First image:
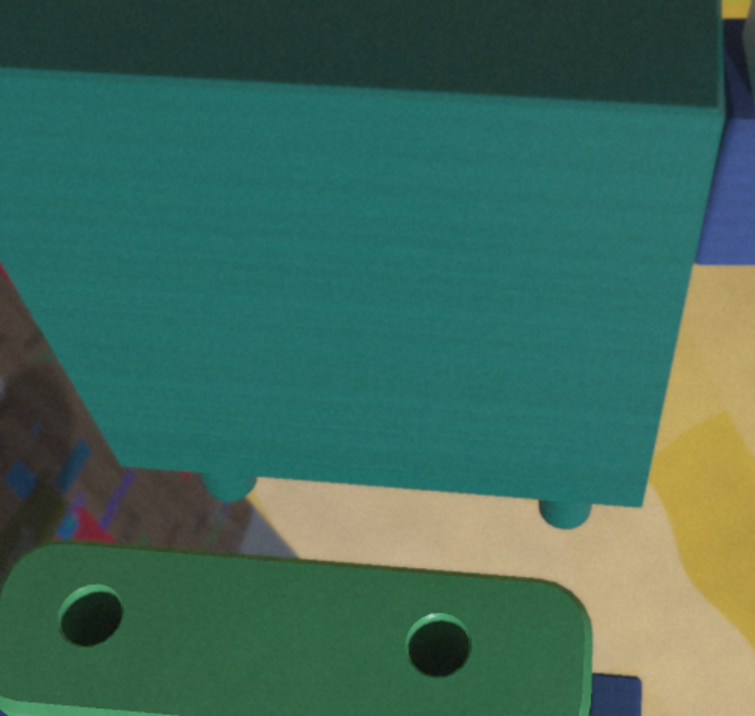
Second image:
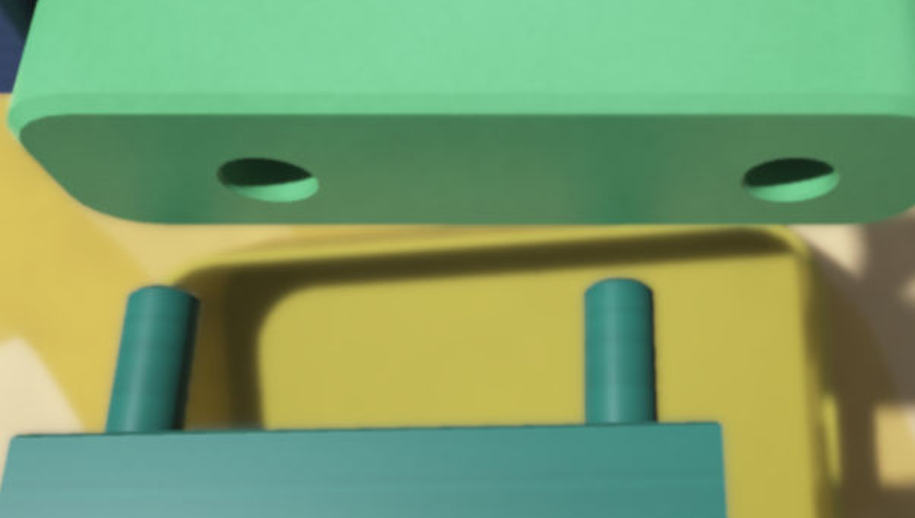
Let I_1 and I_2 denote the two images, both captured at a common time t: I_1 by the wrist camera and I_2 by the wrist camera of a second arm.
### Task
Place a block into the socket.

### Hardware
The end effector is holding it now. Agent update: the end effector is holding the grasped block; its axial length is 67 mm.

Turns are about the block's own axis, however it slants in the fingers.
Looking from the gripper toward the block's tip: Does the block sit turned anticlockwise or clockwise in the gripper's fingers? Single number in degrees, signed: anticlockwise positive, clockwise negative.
-6

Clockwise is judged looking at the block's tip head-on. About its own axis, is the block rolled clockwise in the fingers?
No

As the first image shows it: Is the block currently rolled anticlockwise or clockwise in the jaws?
Clockwise
